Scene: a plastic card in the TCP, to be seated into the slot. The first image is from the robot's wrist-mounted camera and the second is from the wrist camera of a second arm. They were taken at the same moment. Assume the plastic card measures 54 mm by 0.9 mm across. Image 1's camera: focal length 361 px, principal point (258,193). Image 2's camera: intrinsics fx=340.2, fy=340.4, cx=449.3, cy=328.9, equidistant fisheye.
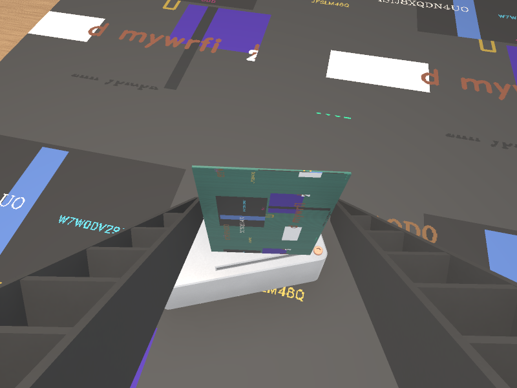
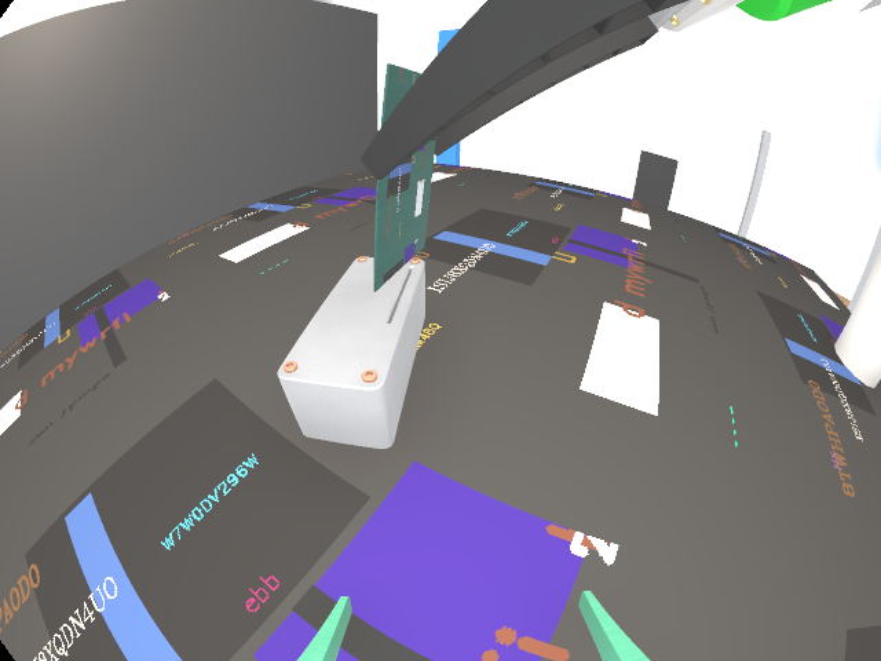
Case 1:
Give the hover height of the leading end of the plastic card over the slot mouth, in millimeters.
14.1
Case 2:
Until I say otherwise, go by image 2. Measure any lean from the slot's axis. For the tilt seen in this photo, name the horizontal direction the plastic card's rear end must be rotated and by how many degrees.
Left, 6°
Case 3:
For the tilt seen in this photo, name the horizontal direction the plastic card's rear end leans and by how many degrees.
Right, 6°
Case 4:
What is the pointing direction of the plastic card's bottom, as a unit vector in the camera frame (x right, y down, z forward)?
[-0.12, 0.80, 0.58]
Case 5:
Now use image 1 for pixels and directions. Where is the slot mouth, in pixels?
(262,259)
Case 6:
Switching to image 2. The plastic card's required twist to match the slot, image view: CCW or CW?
CCW
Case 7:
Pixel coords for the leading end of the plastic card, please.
(402,266)
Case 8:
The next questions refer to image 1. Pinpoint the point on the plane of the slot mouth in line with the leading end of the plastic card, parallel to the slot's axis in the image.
(260,262)
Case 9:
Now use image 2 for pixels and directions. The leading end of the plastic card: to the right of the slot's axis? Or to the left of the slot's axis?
right
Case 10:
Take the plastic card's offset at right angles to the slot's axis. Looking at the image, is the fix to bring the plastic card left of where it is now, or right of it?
The fix is to bring it left.
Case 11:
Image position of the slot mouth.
(401,290)
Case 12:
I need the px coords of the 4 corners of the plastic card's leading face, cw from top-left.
(375,290), (421,247), (423,248), (377,290)
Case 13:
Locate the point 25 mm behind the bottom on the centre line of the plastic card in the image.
(406,215)
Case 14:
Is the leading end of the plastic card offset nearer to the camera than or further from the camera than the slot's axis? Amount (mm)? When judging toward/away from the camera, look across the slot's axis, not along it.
1.9 mm nearer
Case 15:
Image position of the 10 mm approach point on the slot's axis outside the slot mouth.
(400,272)
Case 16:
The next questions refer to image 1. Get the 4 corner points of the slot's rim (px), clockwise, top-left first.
(218,267), (305,250), (306,252), (218,269)
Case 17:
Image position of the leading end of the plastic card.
(260,252)
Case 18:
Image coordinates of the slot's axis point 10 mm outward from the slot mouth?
(263,252)
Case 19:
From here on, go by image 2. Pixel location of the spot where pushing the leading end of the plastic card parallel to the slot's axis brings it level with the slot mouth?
(403,292)
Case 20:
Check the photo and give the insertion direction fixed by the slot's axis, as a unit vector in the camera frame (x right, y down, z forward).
[-0.02, 0.81, 0.59]
